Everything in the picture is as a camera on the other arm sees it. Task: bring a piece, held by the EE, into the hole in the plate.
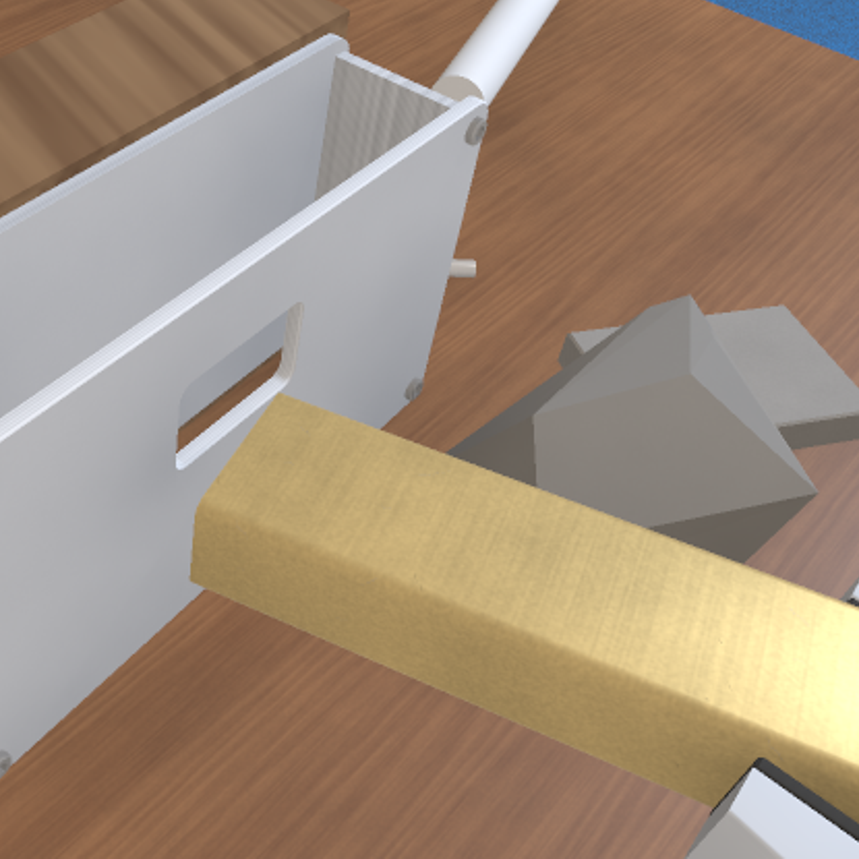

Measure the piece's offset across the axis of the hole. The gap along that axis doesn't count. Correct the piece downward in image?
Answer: No
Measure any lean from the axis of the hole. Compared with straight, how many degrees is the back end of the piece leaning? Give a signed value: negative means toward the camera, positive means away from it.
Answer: +8°
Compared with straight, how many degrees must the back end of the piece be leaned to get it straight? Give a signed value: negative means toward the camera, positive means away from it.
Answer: -8°
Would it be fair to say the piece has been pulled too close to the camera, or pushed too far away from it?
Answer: pulled
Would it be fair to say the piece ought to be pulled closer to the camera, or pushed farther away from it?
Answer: pushed
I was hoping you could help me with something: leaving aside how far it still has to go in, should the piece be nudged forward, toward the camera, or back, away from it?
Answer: back
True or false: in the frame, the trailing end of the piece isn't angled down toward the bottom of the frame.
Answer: True
